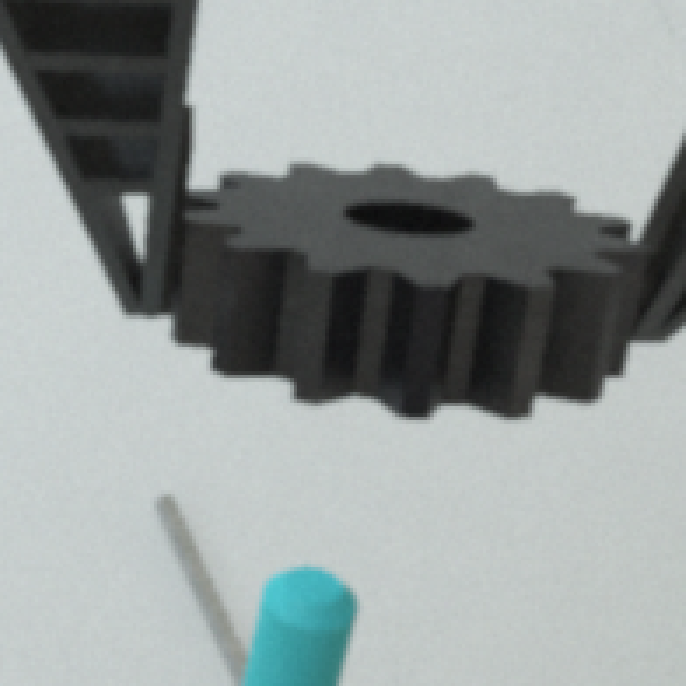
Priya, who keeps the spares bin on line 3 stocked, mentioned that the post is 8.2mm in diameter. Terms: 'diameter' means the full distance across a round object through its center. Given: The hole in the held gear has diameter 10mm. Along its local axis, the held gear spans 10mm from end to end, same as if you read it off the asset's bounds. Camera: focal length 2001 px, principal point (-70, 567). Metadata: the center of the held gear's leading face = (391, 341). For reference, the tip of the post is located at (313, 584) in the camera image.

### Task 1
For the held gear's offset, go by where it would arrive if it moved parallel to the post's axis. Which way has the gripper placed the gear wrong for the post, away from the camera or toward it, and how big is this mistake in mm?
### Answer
Away from the camera, 2.0 mm.
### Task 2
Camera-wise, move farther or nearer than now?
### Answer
Nearer
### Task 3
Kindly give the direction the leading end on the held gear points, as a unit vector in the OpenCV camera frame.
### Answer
[-0.04, 0.90, 0.43]
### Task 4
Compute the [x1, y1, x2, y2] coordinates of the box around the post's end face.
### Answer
[284, 565, 343, 604]
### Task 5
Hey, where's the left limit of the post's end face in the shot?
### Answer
(284, 578)
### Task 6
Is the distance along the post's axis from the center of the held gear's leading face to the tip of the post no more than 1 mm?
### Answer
No
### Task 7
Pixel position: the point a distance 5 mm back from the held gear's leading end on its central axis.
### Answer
(400, 279)
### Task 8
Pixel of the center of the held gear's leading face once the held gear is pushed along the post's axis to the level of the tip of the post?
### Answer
(335, 575)
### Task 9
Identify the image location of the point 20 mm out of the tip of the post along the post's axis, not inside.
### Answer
(359, 389)
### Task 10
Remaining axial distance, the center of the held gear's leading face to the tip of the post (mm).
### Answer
23.7 mm
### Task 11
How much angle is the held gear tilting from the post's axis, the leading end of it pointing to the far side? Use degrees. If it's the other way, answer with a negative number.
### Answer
-13.2
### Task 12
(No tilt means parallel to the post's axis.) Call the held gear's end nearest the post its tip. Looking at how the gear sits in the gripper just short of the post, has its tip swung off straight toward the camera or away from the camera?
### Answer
Its tip has swung 13.2° toward the camera.
